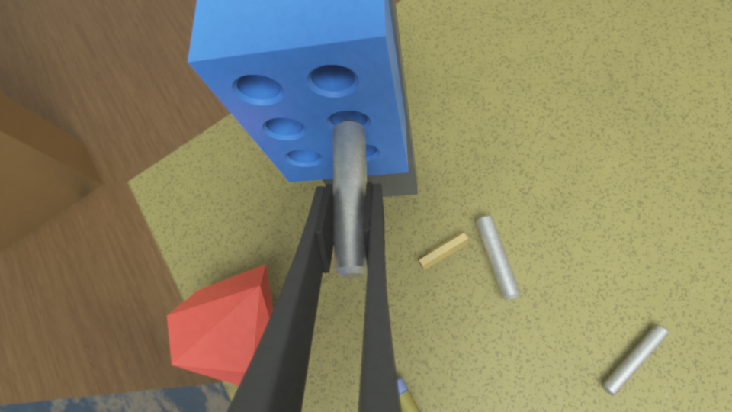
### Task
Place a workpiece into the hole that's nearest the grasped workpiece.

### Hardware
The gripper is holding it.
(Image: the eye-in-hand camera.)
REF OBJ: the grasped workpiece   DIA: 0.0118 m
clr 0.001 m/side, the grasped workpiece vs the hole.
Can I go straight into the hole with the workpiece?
Yes. It's lined up and straight, so push it straight in.
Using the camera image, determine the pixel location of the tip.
(348, 125)
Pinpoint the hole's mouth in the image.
(348, 122)
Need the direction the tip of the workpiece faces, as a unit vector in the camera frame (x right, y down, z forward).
[-0.03, -0.94, 0.34]
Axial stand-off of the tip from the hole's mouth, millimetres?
1.2 mm
